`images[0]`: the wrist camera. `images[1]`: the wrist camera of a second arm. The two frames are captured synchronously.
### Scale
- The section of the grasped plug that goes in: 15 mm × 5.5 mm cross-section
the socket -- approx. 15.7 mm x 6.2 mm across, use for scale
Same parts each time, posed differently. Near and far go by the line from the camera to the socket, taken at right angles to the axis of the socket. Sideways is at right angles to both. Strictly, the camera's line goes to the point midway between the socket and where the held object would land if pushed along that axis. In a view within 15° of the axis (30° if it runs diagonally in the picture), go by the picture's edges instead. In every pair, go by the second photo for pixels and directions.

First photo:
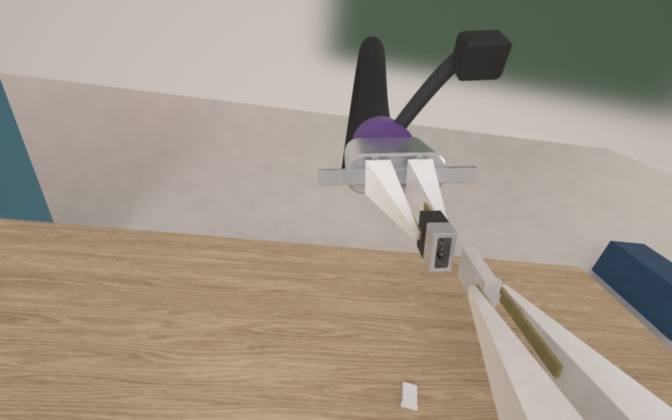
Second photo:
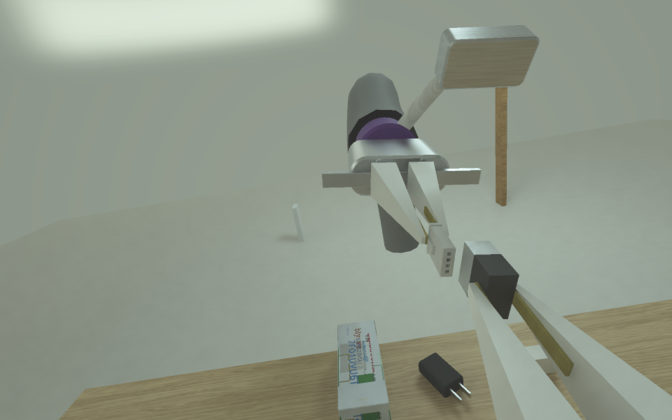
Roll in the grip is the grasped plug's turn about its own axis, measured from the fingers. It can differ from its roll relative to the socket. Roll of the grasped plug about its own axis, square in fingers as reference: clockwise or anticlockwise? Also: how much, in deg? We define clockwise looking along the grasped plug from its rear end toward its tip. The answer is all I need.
0.0 degrees
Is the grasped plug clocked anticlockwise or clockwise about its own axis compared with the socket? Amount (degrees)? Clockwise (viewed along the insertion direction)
0.0 degrees
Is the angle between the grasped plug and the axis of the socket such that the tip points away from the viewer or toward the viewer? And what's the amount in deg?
1.8 degrees toward
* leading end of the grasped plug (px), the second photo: [448, 262]
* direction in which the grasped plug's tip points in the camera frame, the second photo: [0.00, 0.39, -0.92]

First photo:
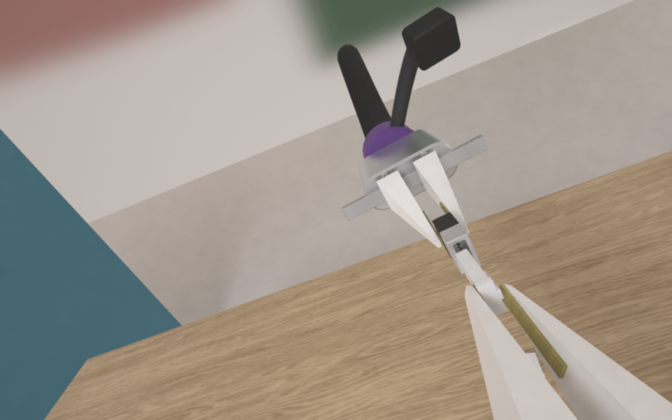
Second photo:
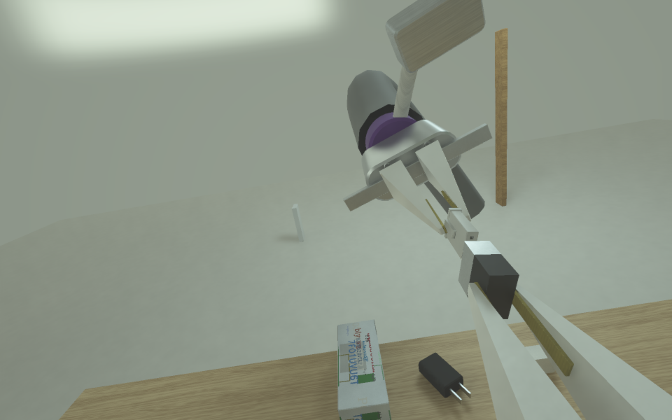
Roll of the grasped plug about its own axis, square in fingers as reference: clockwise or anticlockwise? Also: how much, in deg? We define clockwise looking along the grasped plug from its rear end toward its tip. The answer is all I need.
30.1 degrees anticlockwise
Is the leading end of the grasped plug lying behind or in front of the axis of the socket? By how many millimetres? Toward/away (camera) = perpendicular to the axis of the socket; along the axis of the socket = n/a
0.5 mm in front
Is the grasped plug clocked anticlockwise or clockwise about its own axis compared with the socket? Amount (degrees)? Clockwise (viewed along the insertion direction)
1.6 degrees anticlockwise
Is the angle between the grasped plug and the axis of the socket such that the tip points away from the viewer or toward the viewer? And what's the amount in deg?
0.5 degrees away
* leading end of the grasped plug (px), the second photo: [470, 246]
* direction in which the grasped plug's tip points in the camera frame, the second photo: [0.02, 0.42, -0.91]
